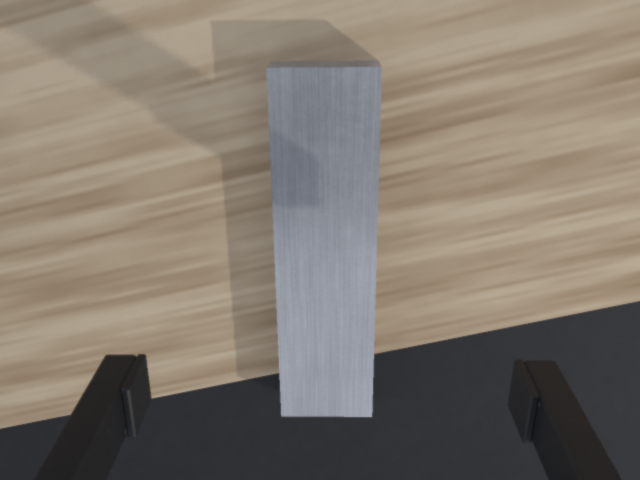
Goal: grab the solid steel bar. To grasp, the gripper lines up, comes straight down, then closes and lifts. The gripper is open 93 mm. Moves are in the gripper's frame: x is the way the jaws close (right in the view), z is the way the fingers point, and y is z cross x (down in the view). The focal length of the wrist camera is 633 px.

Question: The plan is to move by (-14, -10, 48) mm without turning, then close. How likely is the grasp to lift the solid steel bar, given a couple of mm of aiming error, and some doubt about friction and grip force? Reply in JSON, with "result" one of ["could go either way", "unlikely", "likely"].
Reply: {"result": "could go either way"}

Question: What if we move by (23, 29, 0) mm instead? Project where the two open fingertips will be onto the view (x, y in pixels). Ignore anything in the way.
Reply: (244, 466) and (583, 471)

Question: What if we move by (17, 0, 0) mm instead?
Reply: (215, 377) and (577, 383)

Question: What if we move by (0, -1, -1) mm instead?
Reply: (148, 375) and (511, 381)

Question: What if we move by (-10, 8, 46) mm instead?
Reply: (158, 314) and (440, 318)

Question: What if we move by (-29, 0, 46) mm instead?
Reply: (99, 290) and (385, 294)

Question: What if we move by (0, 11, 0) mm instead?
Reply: (153, 412) and (504, 417)
